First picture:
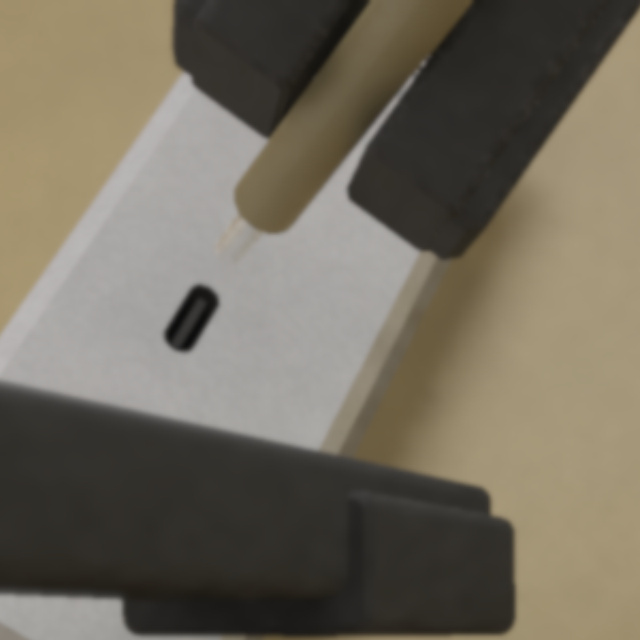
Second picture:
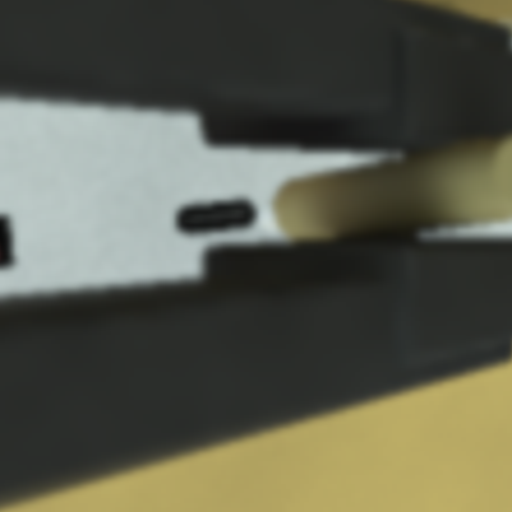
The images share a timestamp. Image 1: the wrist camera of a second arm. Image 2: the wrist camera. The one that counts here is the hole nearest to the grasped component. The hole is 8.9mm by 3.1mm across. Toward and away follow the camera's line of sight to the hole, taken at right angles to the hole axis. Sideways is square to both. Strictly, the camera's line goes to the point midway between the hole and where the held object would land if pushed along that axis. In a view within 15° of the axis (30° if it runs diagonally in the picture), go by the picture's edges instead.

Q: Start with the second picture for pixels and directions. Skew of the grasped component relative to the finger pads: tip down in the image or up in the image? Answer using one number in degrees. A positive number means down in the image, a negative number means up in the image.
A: 5
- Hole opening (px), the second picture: [216, 216]
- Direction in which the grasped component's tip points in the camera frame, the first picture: [-0.49, 0.42, 0.77]
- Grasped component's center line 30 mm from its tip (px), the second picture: [485, 183]
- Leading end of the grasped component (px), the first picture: [242, 234]

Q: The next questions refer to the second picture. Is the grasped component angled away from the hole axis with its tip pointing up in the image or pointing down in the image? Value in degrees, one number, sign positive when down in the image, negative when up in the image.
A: 5

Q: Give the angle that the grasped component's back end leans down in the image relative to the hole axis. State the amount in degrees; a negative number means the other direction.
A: -5
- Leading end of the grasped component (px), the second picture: [297, 215]

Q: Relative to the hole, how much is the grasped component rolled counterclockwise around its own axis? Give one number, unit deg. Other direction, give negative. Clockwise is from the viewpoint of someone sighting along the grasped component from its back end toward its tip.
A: -5

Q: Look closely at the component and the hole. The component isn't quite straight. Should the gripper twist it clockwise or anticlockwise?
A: anticlockwise
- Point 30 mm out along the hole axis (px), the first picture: [330, 86]
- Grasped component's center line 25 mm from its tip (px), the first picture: [393, 38]
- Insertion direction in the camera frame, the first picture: [-0.42, 0.47, 0.78]

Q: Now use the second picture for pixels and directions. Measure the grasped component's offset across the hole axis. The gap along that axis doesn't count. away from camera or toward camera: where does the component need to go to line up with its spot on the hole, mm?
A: toward camera, 1.6 mm

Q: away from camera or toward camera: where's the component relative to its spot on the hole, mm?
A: away from camera, 1.6 mm
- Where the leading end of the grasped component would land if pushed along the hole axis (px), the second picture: [232, 214]

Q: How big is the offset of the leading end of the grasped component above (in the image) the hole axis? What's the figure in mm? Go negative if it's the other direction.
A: 0.3
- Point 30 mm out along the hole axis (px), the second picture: [375, 219]
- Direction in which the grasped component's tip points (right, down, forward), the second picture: [-0.52, 0.09, 0.85]
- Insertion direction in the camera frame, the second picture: [-0.52, 0.01, 0.85]
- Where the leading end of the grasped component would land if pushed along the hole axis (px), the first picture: [185, 330]
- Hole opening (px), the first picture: [192, 318]

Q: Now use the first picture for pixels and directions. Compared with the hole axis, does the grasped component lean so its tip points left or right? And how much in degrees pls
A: Left, 5°

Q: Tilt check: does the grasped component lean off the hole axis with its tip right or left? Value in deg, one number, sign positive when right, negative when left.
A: -5
